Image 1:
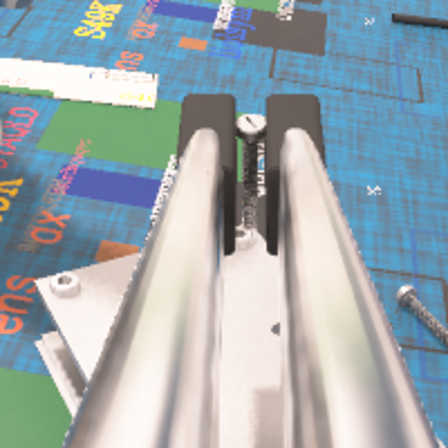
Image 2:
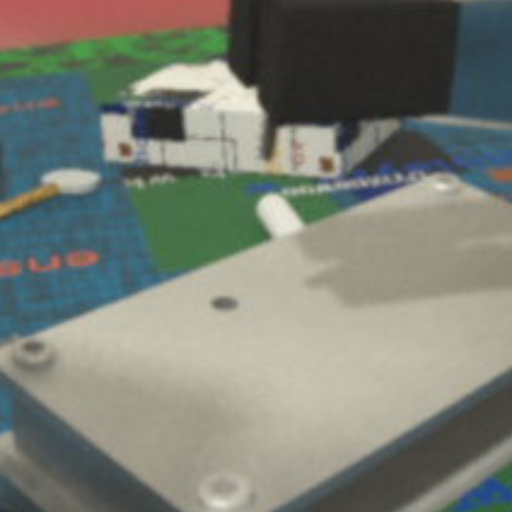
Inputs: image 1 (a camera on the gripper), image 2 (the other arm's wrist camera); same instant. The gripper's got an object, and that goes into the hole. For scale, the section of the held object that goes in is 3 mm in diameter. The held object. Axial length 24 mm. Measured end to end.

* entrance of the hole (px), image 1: [281, 329]
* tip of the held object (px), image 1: [248, 225]
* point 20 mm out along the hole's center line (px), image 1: [283, 250]
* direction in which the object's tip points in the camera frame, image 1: [-0.02, 0.79, 0.61]
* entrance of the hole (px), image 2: [224, 303]
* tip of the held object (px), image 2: [263, 158]
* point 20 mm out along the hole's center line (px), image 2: [229, 189]
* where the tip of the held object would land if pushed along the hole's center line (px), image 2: [255, 323]
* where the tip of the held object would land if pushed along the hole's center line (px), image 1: [249, 338]

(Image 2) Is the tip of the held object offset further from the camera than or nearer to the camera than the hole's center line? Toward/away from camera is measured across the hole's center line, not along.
nearer

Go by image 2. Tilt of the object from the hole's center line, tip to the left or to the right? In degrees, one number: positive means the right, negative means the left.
-7

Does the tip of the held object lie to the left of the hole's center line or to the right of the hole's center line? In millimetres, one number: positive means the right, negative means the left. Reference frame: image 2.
4.8

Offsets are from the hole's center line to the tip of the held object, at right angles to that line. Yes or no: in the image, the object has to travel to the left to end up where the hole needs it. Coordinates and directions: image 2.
Yes
